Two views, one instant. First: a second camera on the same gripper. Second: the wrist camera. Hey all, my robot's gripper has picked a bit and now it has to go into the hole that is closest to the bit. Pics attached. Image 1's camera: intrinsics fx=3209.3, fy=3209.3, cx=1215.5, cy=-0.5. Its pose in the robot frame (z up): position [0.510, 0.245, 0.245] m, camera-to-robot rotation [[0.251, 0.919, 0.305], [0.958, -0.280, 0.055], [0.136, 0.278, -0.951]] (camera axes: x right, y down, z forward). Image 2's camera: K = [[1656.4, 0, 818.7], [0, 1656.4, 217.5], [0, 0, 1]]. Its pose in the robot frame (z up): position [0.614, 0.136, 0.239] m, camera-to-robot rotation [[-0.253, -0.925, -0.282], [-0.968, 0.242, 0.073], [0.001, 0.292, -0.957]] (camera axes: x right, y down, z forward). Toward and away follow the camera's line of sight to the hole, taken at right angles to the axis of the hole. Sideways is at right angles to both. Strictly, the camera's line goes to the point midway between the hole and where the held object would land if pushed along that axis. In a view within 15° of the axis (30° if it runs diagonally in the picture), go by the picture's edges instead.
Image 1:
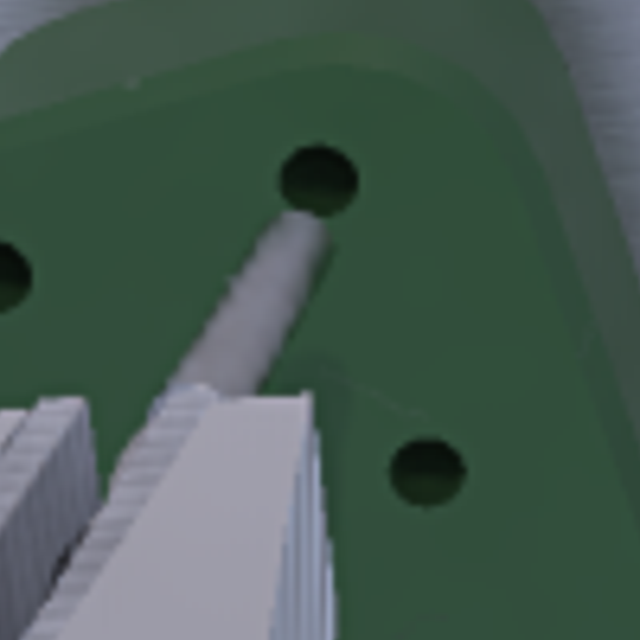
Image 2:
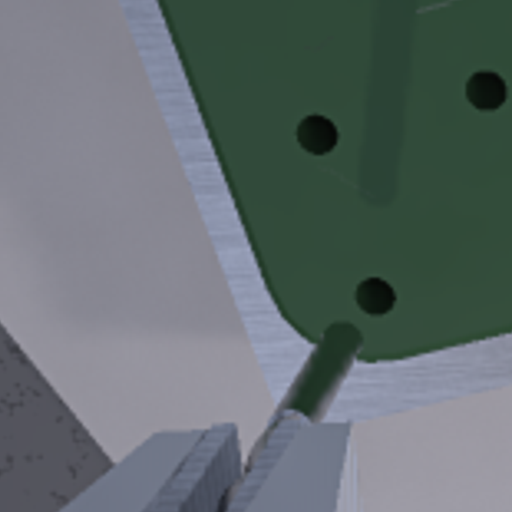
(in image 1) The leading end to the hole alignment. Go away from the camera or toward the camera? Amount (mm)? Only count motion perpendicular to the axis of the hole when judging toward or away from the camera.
away, 1 mm
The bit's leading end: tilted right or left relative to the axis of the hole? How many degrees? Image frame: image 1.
right, 3°
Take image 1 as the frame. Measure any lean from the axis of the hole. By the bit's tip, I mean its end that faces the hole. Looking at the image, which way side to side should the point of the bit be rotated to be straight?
Left
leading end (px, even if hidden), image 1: (296,245)
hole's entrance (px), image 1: (318,181)
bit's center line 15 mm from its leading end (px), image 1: (236,350)
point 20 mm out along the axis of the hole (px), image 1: (270,305)
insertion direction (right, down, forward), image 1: [-0.14, -0.28, 0.95]
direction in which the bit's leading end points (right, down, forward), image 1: [-0.07, -0.29, 0.96]
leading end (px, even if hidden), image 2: (343,338)
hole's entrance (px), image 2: (375,296)
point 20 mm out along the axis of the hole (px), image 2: (326,361)
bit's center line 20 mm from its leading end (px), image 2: (300,412)
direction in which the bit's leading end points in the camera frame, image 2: [-0.07, -0.29, 0.96]
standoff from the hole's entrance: 12 mm
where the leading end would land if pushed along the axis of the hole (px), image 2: (372,300)
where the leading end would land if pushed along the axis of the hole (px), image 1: (324,173)
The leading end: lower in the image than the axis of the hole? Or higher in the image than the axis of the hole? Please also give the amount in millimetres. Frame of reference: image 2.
0 mm
